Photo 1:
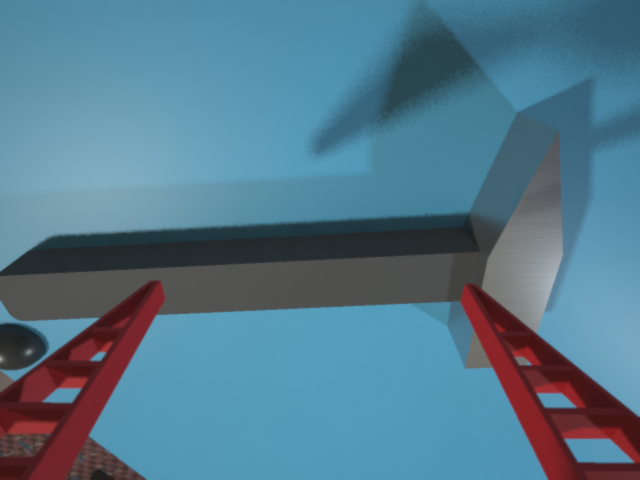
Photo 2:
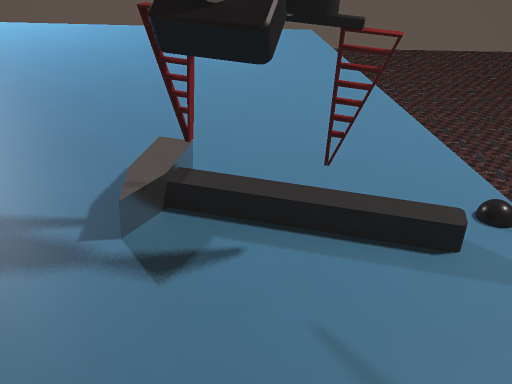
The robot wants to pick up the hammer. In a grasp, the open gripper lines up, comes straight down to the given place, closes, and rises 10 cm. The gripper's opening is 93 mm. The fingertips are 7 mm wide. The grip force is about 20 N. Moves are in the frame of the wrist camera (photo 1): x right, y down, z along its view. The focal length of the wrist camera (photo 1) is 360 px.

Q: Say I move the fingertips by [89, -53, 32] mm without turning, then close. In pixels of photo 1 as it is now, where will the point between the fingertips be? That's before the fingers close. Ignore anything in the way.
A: [536, 146]

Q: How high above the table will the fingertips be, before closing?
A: 8 mm

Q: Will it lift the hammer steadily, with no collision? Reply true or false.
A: false

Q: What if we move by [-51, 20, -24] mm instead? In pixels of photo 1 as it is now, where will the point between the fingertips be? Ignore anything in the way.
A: [103, 387]

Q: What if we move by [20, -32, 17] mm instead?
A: [369, 196]
